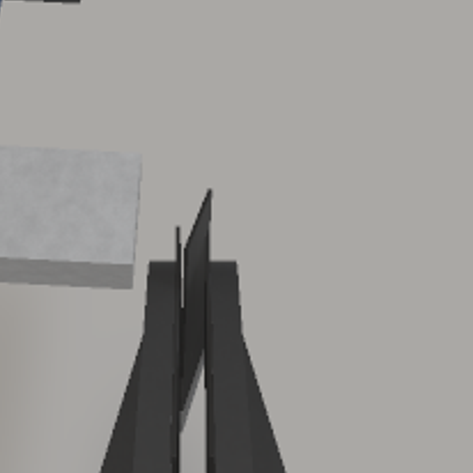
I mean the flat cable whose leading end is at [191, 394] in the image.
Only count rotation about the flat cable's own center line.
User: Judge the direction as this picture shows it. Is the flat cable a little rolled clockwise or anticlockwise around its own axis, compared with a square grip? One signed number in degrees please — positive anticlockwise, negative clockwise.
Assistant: -17
